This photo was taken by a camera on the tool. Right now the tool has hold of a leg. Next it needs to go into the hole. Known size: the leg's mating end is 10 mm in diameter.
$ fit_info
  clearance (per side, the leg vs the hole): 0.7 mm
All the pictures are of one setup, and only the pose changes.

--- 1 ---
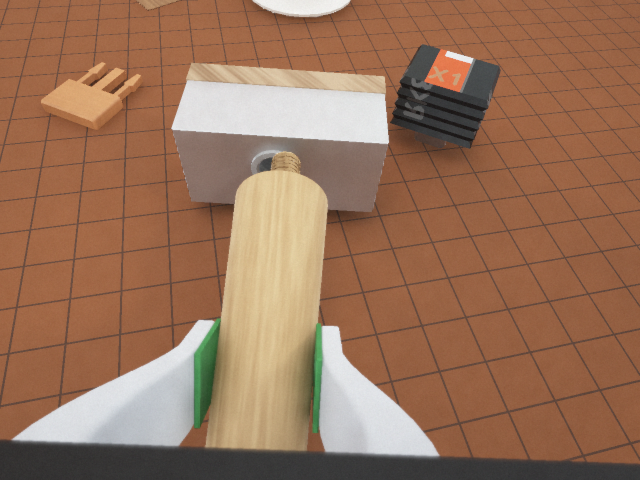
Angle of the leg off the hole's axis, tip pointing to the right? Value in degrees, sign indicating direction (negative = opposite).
0
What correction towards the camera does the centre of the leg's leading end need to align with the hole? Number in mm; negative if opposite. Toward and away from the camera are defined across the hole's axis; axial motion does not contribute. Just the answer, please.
-8
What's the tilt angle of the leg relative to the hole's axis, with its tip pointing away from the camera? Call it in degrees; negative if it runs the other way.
0
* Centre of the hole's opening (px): (274, 170)
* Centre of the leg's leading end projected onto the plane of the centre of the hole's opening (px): (287, 154)
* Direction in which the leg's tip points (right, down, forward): [0.03, -0.82, 0.57]
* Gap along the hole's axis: 3 mm

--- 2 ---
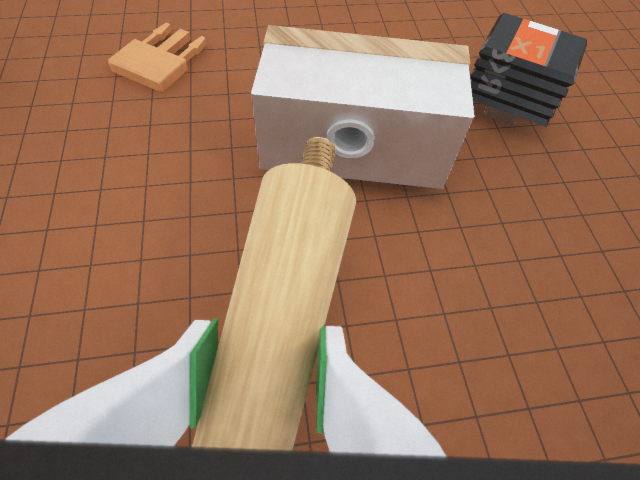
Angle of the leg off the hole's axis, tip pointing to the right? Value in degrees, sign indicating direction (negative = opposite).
5
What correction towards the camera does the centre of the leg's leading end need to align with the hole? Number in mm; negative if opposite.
-8
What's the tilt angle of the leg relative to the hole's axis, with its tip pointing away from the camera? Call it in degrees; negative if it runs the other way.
-5
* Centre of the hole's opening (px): (350, 141)
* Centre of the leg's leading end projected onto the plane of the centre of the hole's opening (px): (324, 121)
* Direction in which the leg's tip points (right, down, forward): [0.20, -0.87, 0.45]
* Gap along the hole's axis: 12 mm

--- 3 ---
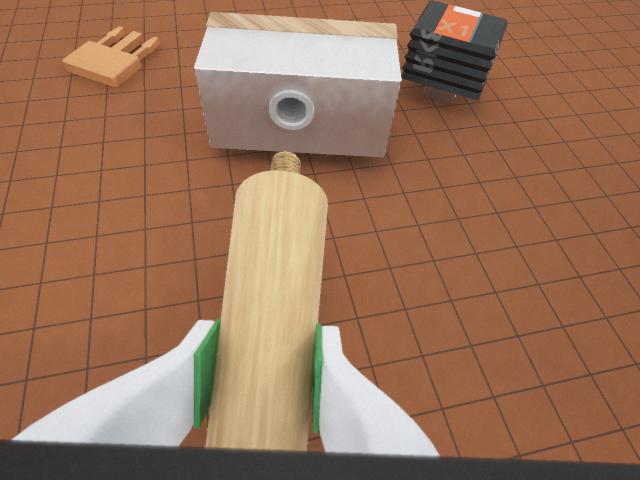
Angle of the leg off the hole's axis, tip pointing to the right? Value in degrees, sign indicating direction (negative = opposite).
0
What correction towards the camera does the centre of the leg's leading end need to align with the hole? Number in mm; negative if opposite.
0
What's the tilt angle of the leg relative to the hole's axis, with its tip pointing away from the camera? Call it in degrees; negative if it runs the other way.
0
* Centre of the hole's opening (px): (291, 111)
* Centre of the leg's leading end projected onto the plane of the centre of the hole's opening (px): (291, 111)
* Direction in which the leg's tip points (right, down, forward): [0.03, -0.82, 0.57]
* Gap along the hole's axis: 26 mm

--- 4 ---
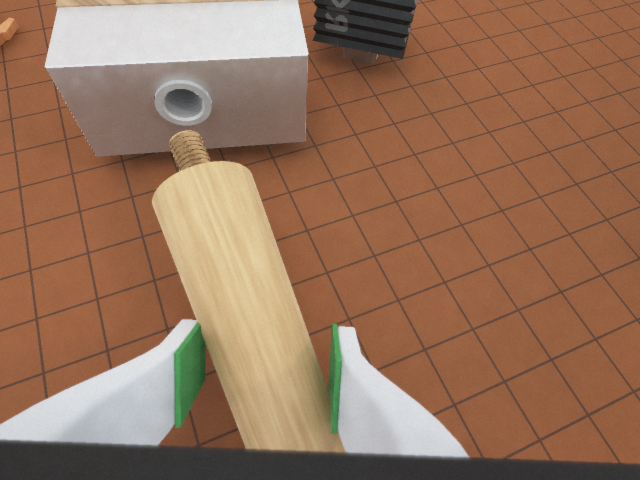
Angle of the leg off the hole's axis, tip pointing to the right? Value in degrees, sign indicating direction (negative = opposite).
-16
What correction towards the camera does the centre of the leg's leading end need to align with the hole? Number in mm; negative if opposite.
2
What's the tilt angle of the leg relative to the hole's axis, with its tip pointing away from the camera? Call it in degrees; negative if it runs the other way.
-5
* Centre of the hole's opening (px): (183, 105)
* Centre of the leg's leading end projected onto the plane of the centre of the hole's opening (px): (185, 110)
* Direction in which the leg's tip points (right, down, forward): [-0.39, -0.87, 0.31]
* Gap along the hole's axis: 13 mm

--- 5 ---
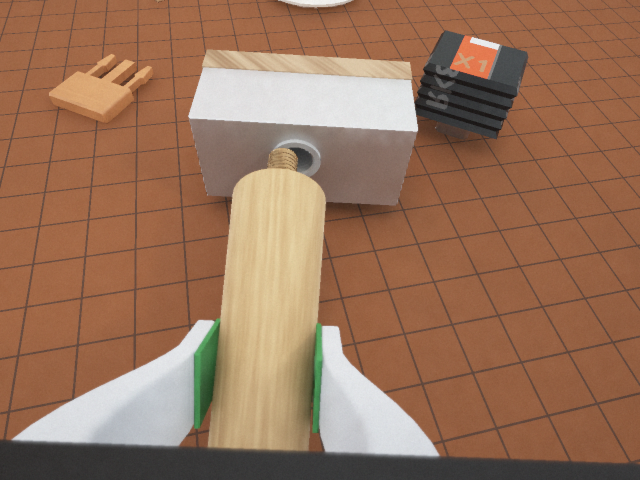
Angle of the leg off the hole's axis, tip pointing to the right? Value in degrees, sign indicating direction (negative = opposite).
-1
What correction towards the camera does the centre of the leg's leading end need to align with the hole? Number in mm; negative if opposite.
-1
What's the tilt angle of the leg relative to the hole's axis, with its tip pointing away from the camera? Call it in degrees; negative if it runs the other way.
-2
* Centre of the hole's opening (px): (295, 161)
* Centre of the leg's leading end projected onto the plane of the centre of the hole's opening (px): (283, 157)
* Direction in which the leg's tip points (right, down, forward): [0.01, -0.83, 0.55]
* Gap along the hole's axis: 0 mm

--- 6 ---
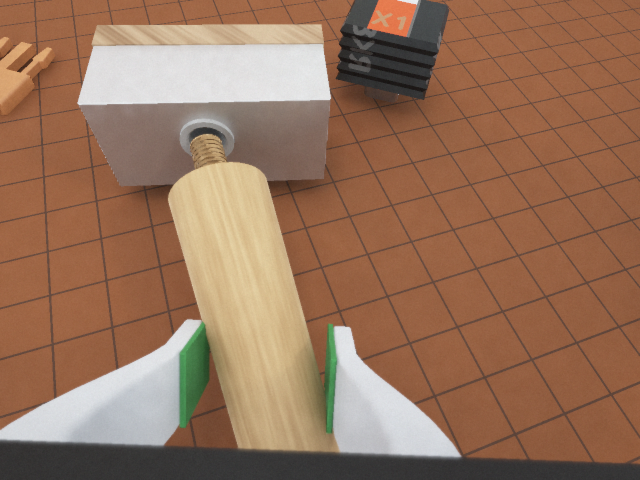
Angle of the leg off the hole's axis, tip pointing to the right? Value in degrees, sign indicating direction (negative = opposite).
-15
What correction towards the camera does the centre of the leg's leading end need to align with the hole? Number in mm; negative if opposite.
-2
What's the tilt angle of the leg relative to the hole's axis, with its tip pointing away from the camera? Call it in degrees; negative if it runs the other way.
-4
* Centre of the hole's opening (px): (207, 142)
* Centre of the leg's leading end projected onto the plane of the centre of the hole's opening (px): (205, 137)
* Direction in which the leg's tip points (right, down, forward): [-0.32, -0.87, 0.38]
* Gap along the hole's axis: 3 mm

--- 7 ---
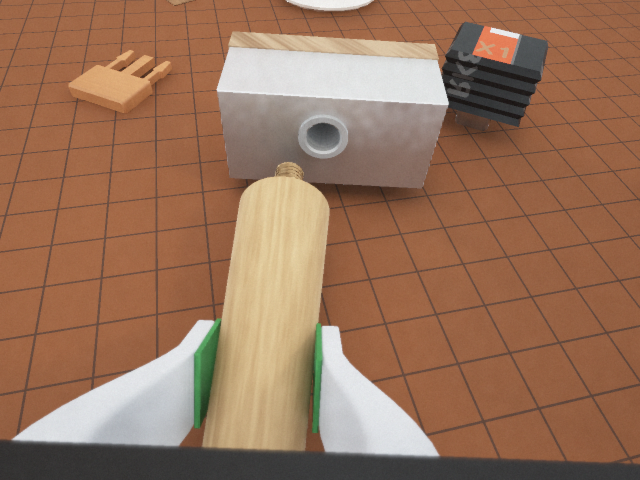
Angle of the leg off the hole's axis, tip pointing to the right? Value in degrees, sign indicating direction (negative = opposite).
1
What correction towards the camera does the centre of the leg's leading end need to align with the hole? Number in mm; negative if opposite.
12
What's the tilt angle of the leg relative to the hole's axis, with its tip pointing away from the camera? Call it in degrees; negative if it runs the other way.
1
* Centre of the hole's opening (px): (323, 138)
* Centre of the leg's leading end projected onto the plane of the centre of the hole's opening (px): (290, 164)
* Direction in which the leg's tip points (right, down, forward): [0.04, -0.77, 0.64]
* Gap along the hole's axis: 4 mm

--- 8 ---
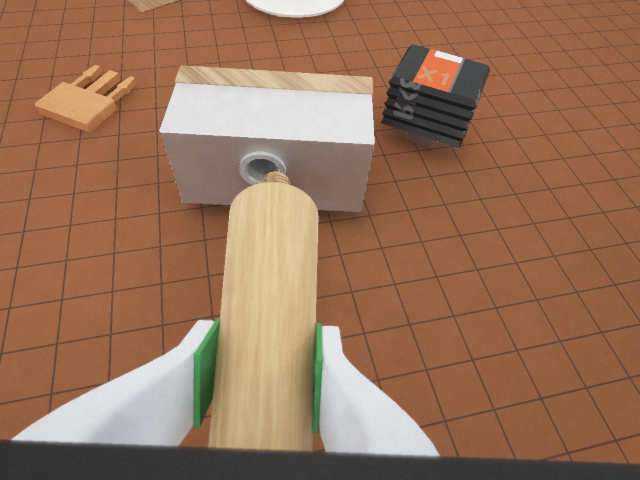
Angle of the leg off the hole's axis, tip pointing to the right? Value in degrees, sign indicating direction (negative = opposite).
-2
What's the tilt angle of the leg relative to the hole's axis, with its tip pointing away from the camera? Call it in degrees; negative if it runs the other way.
9
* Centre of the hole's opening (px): (262, 171)
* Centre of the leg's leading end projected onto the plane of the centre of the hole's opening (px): (277, 173)
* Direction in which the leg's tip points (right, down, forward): [-0.04, -0.72, 0.69]
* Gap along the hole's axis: 4 mm
